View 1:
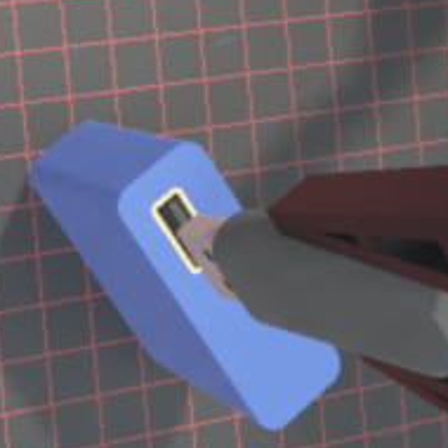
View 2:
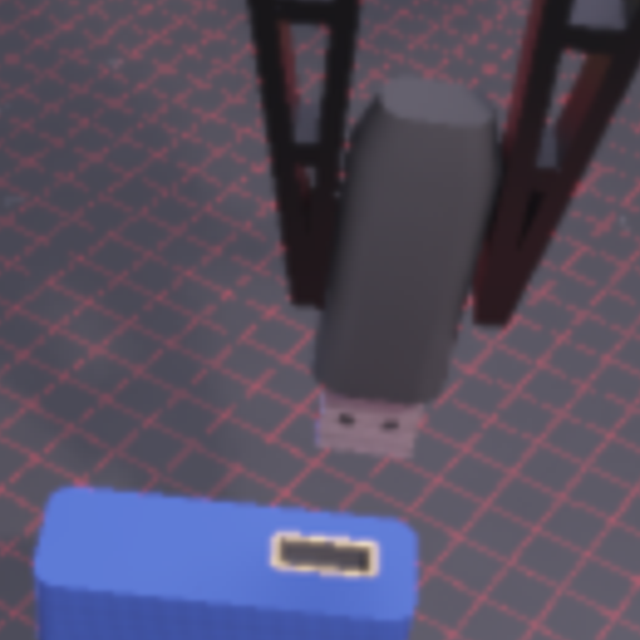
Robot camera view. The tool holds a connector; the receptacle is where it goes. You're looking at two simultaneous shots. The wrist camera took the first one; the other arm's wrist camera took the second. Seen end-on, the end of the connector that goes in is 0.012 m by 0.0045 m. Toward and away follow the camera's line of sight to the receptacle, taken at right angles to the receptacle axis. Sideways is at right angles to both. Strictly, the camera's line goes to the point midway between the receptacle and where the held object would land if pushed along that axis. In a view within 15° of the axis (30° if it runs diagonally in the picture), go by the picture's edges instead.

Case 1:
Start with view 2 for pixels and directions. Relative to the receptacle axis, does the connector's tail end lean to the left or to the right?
right
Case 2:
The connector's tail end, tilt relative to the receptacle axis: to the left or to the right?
right
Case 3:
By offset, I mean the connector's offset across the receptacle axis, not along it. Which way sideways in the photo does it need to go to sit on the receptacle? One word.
left
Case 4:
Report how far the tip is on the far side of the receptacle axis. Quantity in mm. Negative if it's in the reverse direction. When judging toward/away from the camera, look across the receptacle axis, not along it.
4.8
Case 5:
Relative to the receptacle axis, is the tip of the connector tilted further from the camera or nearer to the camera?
further
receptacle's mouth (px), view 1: x=186, y=230
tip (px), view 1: x=208, y=255
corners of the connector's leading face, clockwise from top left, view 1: x=174, y=232, x=196, y=212, x=240, y=278, x=219, y=298
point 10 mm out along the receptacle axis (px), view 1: x=218, y=242
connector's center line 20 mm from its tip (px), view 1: x=291, y=274
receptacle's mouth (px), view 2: x=324, y=555
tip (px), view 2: x=362, y=440
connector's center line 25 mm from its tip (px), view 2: x=395, y=291
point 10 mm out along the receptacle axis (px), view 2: x=332, y=502
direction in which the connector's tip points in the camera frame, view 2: [-0.09, 0.62, 0.78]
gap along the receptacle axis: 16.6 mm
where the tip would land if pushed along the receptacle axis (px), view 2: x=348, y=531
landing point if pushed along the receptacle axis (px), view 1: x=154, y=234
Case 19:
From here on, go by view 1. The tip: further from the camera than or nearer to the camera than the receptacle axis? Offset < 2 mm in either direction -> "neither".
nearer
